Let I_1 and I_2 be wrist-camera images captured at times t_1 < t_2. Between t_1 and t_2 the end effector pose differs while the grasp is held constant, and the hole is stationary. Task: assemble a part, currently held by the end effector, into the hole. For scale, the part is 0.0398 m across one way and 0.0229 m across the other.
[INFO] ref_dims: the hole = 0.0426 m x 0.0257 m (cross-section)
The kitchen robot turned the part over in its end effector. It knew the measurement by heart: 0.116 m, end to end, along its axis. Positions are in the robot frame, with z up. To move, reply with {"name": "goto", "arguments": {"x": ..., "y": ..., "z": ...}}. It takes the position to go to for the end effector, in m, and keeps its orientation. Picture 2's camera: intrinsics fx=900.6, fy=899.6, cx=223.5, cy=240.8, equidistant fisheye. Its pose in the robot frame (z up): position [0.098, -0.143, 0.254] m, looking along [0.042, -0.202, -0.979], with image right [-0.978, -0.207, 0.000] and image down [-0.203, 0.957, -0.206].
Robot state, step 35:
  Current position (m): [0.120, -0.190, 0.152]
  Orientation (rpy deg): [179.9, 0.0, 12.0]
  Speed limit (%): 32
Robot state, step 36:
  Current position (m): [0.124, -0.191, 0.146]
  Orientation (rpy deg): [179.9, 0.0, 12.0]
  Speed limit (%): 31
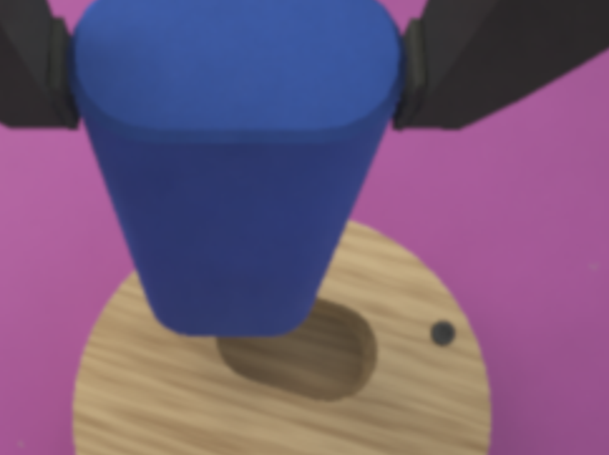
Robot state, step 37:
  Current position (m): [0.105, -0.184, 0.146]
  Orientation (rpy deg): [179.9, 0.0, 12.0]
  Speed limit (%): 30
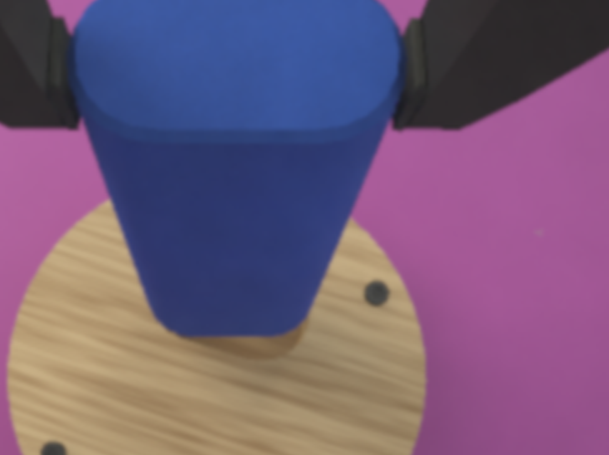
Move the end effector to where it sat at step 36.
{"name": "goto", "arguments": {"x": 0.124, "y": -0.191, "z": 0.146}}
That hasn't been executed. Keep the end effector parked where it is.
{"name": "goto", "arguments": {"x": 0.105, "y": -0.184, "z": 0.146}}
